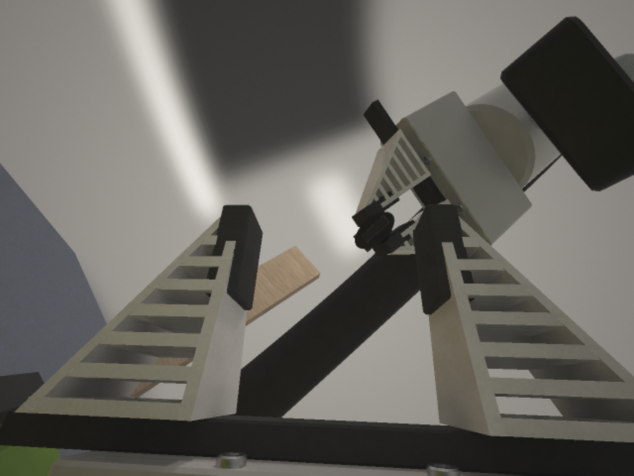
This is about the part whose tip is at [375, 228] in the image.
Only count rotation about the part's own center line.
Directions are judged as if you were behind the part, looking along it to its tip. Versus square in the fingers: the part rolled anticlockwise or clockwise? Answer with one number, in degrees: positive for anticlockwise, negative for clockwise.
-9
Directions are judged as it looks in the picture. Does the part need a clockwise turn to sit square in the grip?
Yes
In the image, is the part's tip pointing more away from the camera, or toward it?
Toward
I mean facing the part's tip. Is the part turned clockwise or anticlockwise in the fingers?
Anticlockwise
